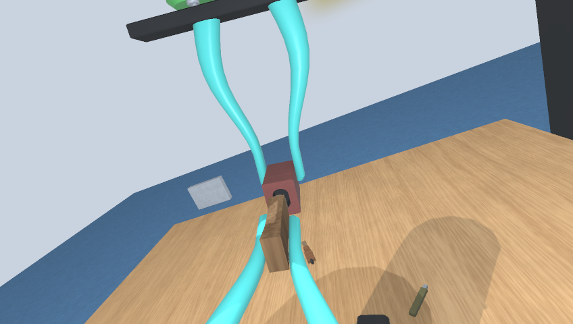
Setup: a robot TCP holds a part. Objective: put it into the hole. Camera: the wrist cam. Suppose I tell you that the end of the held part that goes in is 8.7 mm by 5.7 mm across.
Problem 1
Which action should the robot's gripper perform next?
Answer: It's lined up and straight, so push it straight in.

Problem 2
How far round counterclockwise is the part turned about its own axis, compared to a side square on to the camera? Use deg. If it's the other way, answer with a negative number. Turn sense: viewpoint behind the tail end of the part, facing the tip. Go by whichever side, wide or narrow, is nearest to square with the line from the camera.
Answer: 18

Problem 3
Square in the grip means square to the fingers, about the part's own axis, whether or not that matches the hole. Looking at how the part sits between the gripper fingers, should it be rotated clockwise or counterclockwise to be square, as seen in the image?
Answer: Clockwise

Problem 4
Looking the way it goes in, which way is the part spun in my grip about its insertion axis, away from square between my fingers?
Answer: Counterclockwise
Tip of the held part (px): (280, 203)
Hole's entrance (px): (281, 199)
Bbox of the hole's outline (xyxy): [273, 189, 289, 208]
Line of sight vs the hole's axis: 29°
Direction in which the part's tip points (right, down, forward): [0.03, -0.36, 0.93]
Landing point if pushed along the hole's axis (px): (280, 199)
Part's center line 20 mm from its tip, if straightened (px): (277, 230)
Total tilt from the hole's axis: 0°
